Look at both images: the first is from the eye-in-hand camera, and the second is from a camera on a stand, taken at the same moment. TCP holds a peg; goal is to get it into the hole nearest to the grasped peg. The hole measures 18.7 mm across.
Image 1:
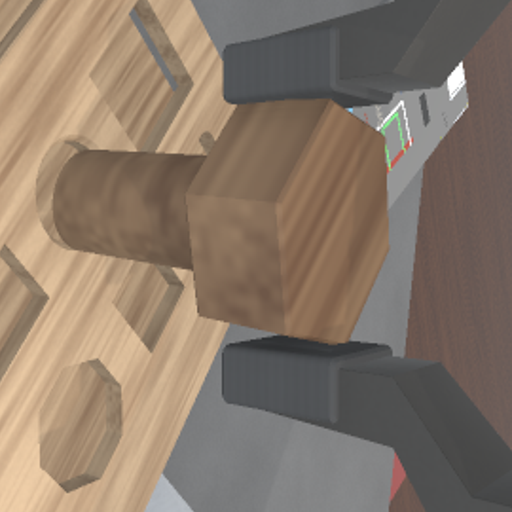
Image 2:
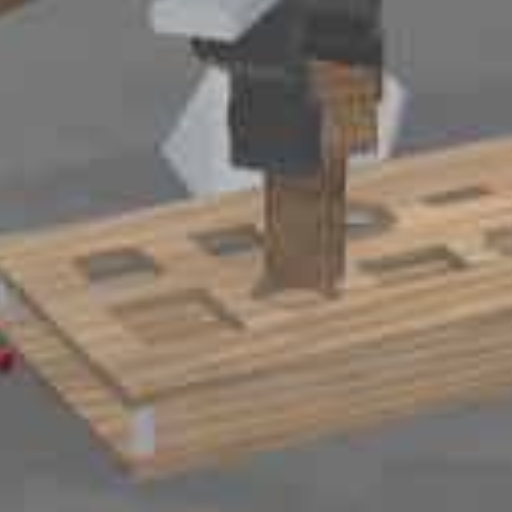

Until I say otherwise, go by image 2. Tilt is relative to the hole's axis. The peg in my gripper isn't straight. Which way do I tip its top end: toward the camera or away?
Toward the camera.

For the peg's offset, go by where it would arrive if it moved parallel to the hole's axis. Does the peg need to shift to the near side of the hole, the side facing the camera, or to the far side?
near

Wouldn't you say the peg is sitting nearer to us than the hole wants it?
No

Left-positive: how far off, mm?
-2 mm

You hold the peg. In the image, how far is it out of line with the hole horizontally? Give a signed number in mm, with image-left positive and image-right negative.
-2 mm
